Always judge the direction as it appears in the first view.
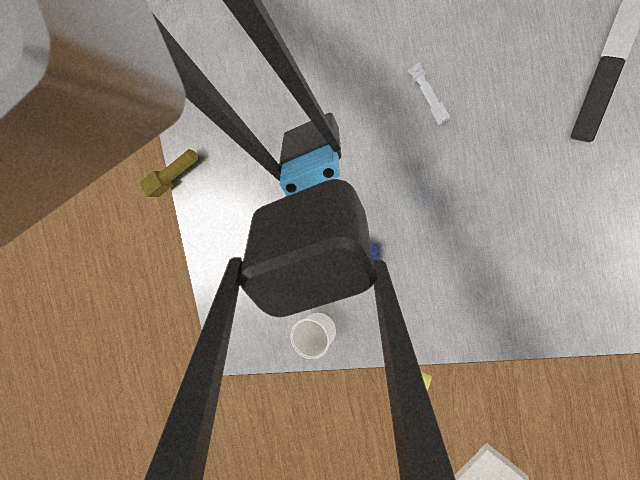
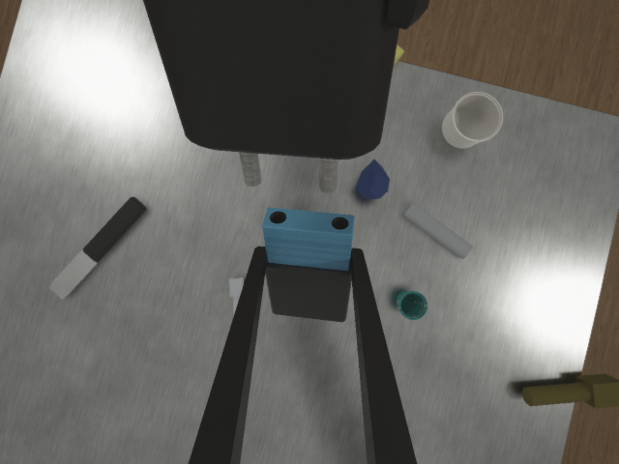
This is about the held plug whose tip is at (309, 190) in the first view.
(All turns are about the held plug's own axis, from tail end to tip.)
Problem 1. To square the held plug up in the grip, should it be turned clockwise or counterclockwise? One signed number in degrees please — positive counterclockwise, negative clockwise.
-26.6

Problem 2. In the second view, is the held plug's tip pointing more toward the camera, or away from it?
Away

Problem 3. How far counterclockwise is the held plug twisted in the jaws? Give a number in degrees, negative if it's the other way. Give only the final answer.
26.6
